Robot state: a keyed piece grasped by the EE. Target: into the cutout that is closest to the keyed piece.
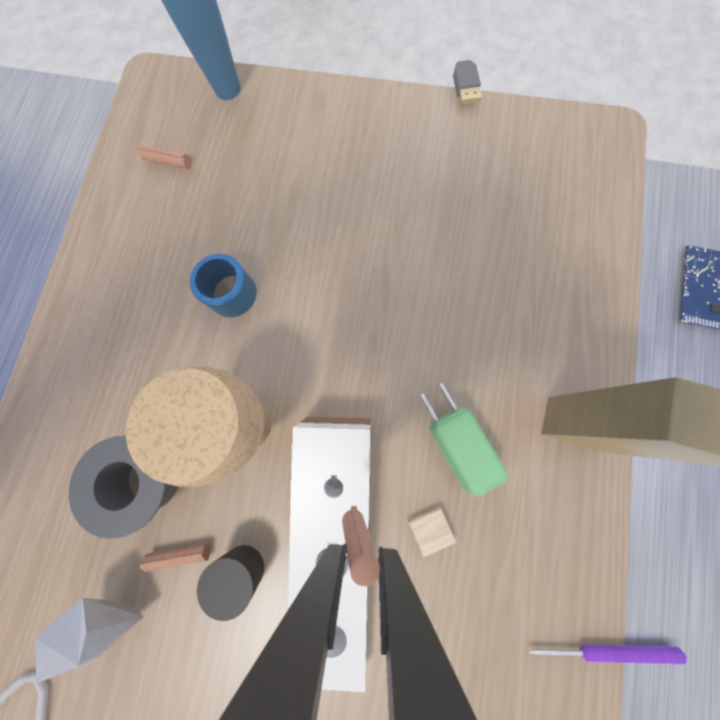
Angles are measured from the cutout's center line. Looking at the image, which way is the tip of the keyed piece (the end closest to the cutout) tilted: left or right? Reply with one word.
left
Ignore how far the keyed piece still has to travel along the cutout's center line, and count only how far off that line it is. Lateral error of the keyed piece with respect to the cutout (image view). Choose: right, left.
Right
